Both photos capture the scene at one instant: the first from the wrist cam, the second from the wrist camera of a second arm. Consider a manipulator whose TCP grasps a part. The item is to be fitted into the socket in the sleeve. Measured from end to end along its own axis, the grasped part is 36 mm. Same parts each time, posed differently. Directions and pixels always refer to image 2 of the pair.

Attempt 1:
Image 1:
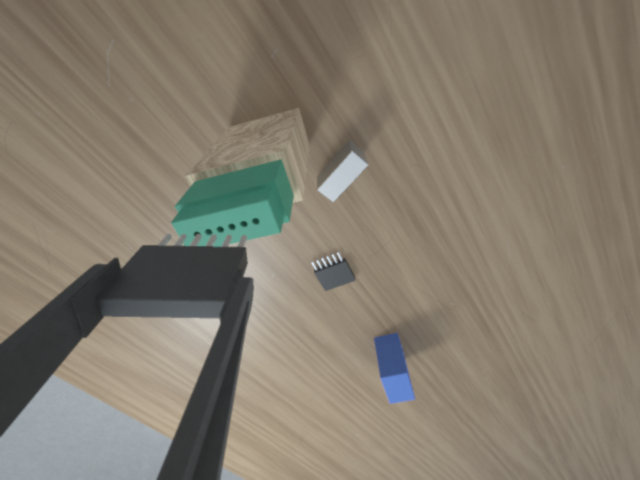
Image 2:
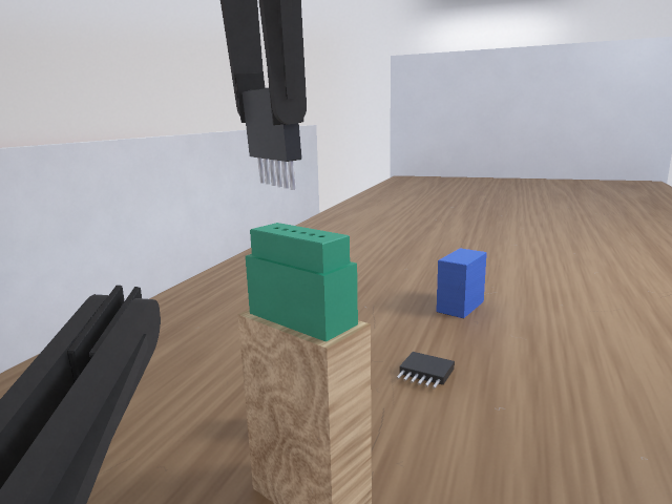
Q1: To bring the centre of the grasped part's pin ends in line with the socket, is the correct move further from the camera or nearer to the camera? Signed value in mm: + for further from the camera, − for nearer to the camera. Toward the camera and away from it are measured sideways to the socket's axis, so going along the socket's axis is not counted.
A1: +4
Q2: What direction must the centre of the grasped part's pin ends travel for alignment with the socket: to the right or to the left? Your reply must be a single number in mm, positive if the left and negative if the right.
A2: -7
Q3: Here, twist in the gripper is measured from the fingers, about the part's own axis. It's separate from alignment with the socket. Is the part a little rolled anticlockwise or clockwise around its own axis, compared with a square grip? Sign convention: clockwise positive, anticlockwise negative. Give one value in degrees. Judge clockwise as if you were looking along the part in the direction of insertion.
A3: -4
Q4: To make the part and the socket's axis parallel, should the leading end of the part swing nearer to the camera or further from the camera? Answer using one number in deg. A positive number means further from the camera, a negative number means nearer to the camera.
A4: -1
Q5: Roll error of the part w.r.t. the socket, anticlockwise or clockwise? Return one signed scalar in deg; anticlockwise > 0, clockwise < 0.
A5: -16
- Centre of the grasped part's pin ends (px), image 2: (277, 186)
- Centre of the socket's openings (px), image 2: (297, 231)

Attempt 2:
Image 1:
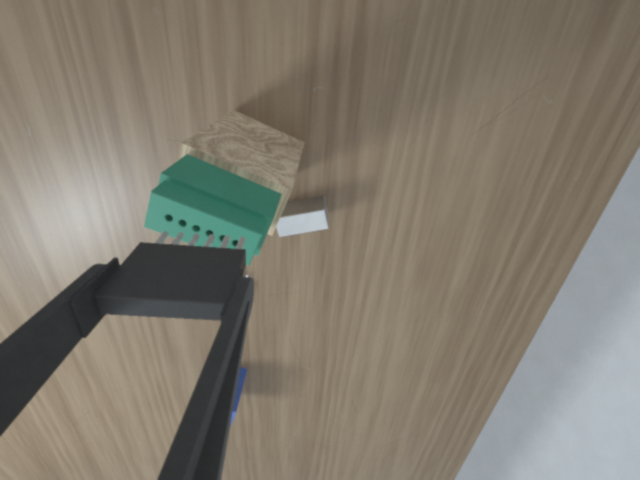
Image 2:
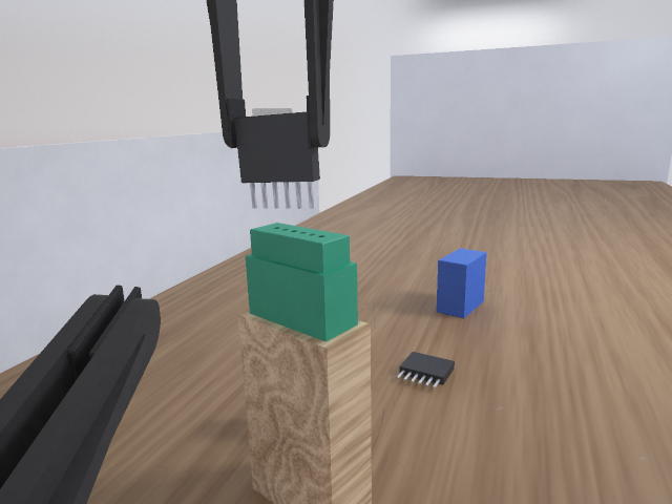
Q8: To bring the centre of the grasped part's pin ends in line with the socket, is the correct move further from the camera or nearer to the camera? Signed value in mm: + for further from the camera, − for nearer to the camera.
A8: +2
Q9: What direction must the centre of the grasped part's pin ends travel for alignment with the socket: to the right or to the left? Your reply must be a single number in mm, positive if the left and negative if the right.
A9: -6
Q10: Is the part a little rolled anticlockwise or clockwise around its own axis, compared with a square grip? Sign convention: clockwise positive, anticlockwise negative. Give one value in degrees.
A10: 0
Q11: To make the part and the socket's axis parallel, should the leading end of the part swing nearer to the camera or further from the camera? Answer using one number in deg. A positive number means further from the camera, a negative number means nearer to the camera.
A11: +2
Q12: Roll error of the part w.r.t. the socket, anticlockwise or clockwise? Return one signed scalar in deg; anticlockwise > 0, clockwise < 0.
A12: +19
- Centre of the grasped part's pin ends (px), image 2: (282, 208)
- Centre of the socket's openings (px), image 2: (297, 231)

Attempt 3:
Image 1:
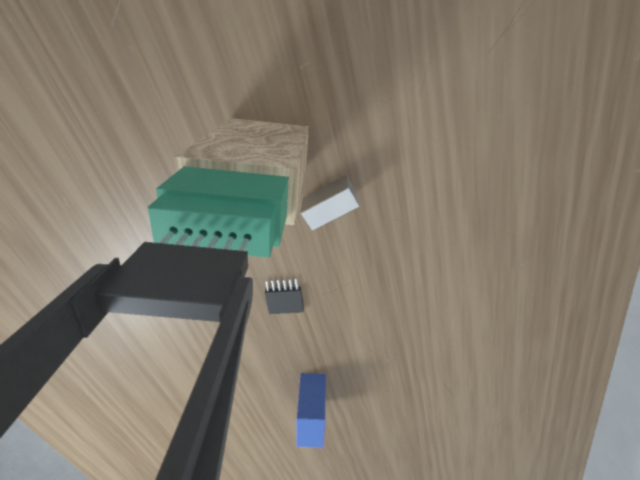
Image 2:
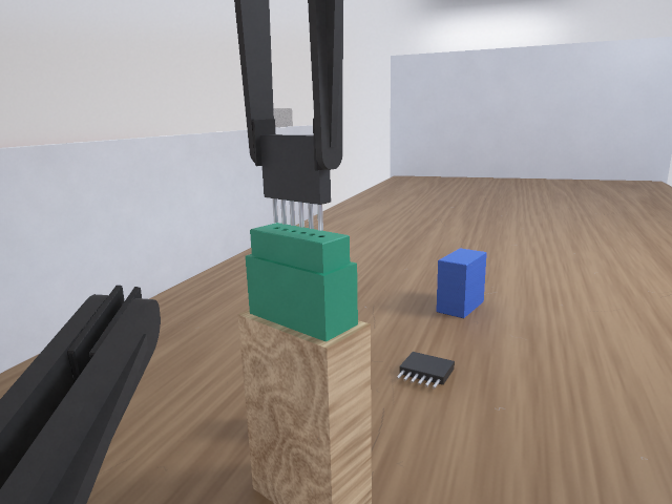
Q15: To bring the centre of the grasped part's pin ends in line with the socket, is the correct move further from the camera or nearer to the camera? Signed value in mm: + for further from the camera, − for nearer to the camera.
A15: 0
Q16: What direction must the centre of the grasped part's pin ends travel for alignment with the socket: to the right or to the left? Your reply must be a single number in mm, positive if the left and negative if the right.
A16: 0
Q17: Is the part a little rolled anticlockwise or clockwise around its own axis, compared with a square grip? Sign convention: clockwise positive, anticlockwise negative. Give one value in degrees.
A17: 0
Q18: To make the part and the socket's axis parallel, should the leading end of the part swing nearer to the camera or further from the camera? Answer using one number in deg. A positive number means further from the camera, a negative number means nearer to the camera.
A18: 0
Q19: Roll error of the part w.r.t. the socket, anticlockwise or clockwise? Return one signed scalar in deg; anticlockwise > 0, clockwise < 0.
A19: 0
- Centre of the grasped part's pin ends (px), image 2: (297, 225)
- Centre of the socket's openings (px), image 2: (297, 231)

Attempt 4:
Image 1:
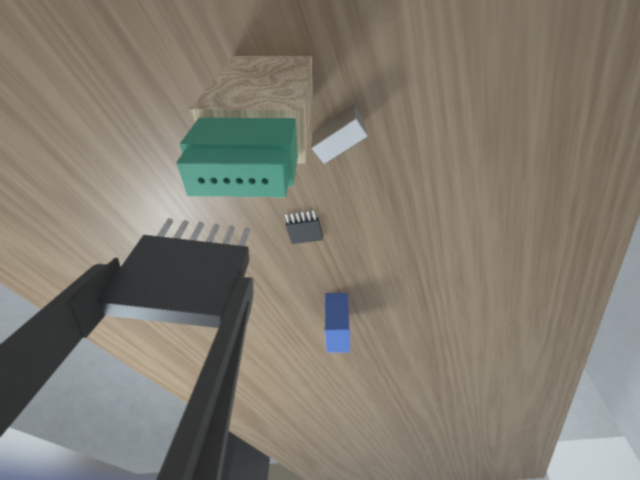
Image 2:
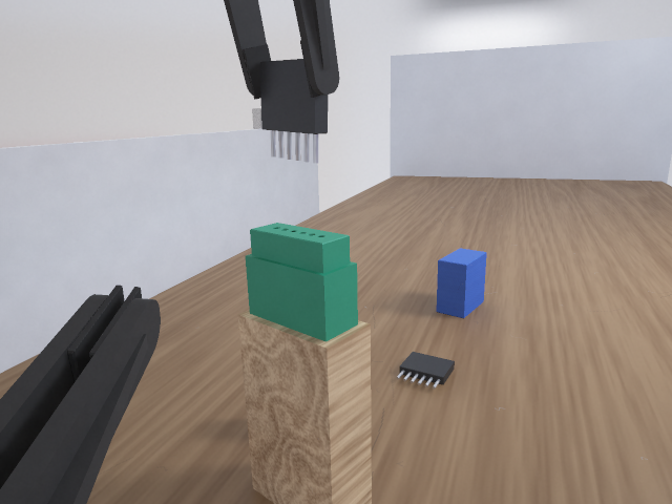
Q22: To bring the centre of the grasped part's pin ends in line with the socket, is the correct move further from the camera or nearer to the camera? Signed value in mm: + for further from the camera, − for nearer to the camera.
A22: +2
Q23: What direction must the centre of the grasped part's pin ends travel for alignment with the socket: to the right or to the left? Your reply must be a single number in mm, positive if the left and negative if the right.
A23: 0
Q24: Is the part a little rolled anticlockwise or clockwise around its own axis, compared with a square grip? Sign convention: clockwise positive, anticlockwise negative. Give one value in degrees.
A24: 0
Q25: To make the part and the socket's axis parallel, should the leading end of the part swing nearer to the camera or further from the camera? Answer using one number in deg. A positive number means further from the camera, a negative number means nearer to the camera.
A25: -2
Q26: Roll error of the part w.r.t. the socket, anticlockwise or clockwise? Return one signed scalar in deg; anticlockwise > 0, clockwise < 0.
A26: -5
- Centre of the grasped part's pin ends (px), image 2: (293, 159)
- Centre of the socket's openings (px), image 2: (297, 231)
